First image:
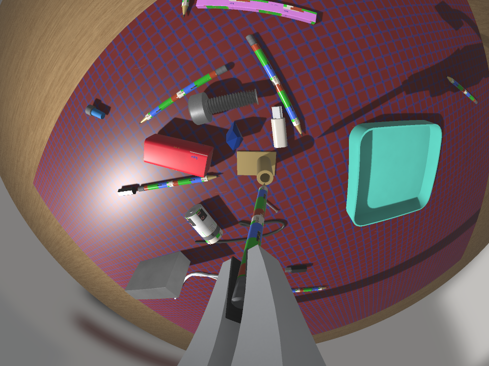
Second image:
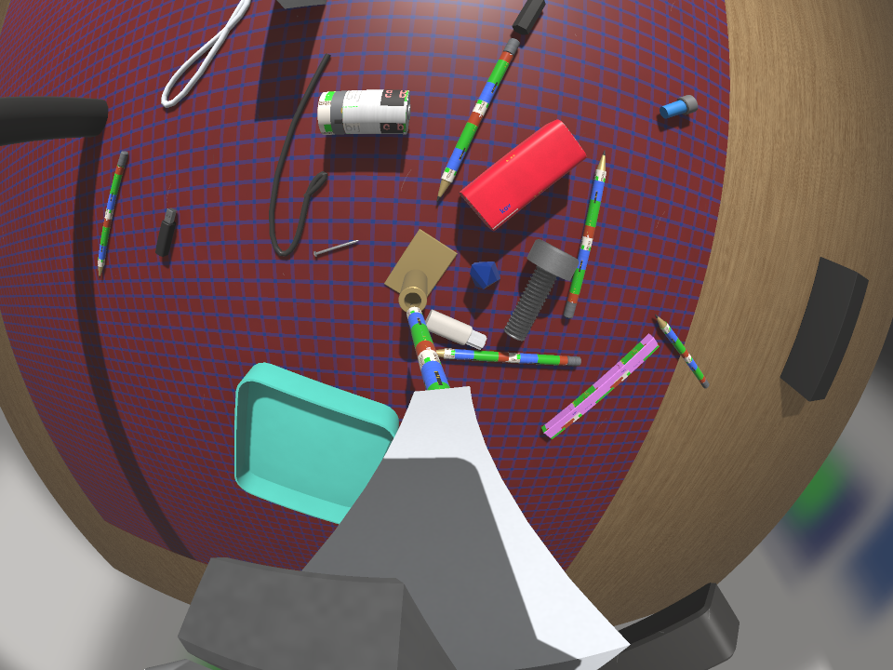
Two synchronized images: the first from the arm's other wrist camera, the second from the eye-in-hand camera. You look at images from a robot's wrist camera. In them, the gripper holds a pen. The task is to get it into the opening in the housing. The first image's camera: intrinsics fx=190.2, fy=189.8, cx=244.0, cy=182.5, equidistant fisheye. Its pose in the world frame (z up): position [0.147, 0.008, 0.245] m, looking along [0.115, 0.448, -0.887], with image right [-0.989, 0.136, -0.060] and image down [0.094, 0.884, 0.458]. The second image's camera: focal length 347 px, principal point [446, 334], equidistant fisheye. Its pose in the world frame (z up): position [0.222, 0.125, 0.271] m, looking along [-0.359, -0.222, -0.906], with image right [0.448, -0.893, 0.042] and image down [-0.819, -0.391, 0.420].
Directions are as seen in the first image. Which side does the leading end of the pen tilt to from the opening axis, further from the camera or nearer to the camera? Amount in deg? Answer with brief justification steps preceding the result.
If it were straight, the pen would be seen about 28° from end-on
It's seen about 21° from end-on
Its back end leans 28 - 21 = 7° nearer to the camera, so its leading end points further from the camera
=> further, 7°

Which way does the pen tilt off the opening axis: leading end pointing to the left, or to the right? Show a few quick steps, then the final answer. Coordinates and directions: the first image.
Leading end at [264, 183]
50 mm back along its center line: [260, 204]
If it were straight, that would be at [266, 210]
The difference has a component of 5.0 px to the left
At about 1.18 px/mm, that's 5.0 / 1.18 = 4.2 mm
Its back end leans asin(4.2 / 50) = 5° that way, so its leading end points to the right
=> right

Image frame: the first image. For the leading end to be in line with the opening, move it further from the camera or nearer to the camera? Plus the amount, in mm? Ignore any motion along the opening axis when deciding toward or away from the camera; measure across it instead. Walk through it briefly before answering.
The first image: leading end at [264, 183], opening at [265, 177]
The second image: leading end at [411, 304], opening at [412, 300]
Let g be the gap along the axis, d the offset away from the first image's camera, and s the offset to the right in the first image
s ≈ -1.4 mm
In the first image it looks 6.2 mm out along the axis: 0.44 g + 0.9 d + 0.01 s = 6.2
In the second image it looks 2.5 mm out along the axis: 0.33 g - 0.29 d + 0.9 s = 2.5
Solving: g = 12.2 mm, d = 0.9 mm
=> nearer, 0.9 mm
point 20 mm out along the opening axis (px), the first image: [265, 186]
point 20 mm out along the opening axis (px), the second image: [411, 311]
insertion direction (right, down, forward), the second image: [-0.04, -0.42, 0.91]
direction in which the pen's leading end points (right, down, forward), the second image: [-0.19, -0.40, 0.90]
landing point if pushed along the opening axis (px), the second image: [412, 298]
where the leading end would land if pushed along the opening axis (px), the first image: [264, 178]
